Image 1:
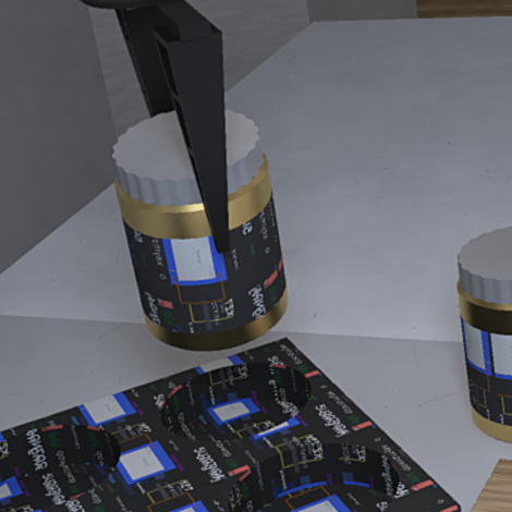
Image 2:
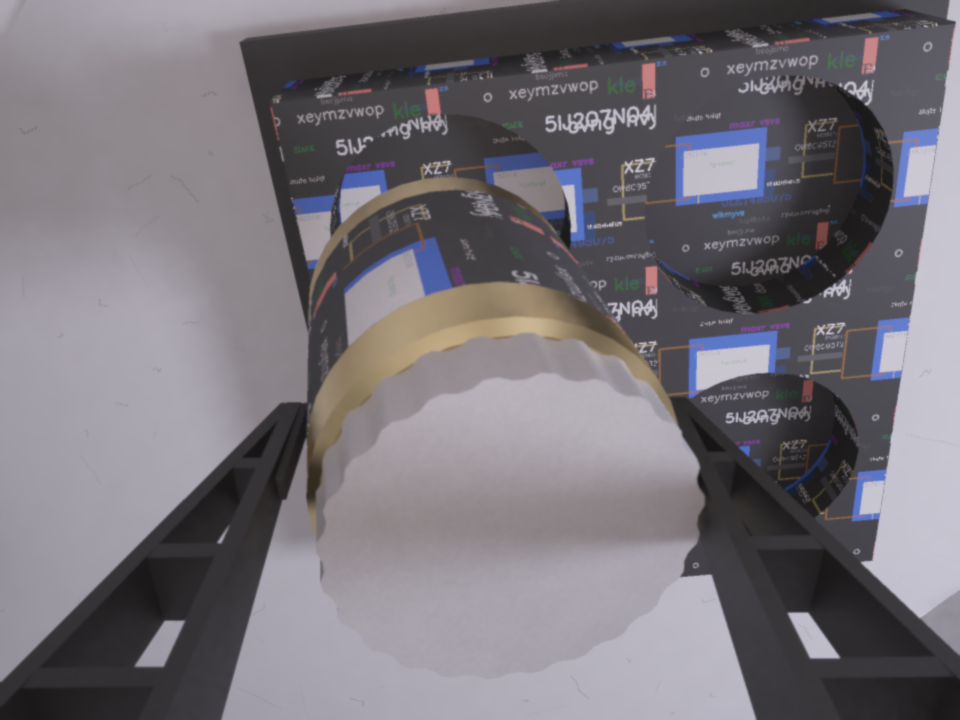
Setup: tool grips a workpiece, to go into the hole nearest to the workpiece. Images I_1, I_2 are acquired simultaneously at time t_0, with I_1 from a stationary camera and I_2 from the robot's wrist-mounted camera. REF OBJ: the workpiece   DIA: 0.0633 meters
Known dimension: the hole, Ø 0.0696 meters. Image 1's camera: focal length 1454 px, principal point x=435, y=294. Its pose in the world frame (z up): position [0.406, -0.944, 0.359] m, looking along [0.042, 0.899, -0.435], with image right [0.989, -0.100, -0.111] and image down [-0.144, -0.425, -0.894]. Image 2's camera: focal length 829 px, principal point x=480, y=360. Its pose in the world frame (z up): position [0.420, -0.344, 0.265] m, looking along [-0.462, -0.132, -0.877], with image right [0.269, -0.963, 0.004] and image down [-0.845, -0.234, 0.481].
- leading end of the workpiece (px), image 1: x=217, y=310
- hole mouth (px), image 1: x=235, y=400
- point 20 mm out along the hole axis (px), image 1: x=228, y=361
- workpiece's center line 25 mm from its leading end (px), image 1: x=208, y=263
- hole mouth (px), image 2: x=450, y=236
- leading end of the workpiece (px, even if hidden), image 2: x=443, y=303
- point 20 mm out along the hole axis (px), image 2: x=448, y=263
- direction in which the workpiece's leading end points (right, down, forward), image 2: [-0.17, -0.49, 0.86]
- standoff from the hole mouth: 46 mm
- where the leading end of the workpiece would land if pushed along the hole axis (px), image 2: x=448, y=236
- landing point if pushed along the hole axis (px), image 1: x=235, y=399
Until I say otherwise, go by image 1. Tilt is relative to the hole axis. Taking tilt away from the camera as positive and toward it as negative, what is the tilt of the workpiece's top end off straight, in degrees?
-10°
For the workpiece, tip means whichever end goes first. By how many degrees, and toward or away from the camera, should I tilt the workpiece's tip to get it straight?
10 degrees, toward the camera.
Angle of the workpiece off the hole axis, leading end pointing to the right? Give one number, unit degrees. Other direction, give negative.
0
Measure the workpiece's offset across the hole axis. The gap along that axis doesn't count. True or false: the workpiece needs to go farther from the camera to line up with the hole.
False
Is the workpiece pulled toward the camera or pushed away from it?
pushed
